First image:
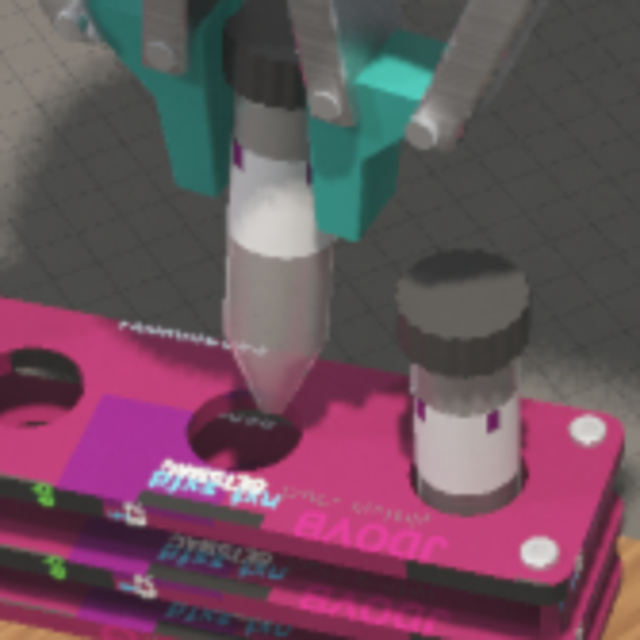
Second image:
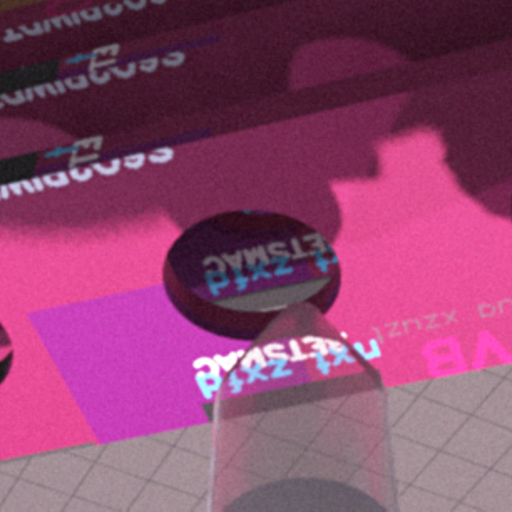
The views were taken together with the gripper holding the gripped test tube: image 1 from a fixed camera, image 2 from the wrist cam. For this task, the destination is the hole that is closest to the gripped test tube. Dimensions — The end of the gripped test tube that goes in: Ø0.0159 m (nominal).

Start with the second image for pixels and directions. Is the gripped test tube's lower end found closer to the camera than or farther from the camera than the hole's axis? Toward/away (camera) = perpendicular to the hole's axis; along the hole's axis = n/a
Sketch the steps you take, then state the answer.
The second image: leading end at (300, 318), hole at (252, 277)
The first image: leading end at (271, 407), hole at (245, 430)
Let g be the gap along the axis, d the offset away from the second image's camera, and s the offset to the right in the second image
s ≈ 5.0 mm
In the second image it looks 3.8 mm out along the axis: 0.69 g + 0.73 d - 0.02 s = 3.8
In the first image it looks 3.1 mm out along the axis: 0.72 g - 0.52 d - 0.45 s = 3.1
Solving: g = 6.7 mm, d = -1.0 mm
Answer: Closer
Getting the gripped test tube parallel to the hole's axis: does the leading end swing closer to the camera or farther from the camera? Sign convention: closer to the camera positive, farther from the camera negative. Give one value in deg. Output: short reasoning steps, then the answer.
If it were straight, the gripped test tube would be seen about 45° from end-on
It's seen about 35° from end-on
Its rear end leans 45 - 35 = 10° closer to the camera, so its leading end points farther from the camera
Answer: 10
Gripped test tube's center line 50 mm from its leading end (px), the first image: (287, 128)
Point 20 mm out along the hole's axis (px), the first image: (235, 335)
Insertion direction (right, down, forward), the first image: [0.02, 0.63, 0.78]
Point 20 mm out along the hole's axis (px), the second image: (245, 426)
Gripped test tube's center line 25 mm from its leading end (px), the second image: (303, 488)
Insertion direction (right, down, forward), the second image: [0.00, -0.60, 0.80]
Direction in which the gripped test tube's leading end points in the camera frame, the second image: [-0.01, -0.45, 0.89]
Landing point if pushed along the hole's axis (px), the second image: (300, 271)
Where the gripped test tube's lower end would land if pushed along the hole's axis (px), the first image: (274, 438)
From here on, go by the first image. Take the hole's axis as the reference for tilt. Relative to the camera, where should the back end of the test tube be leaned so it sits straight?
Toward the camera
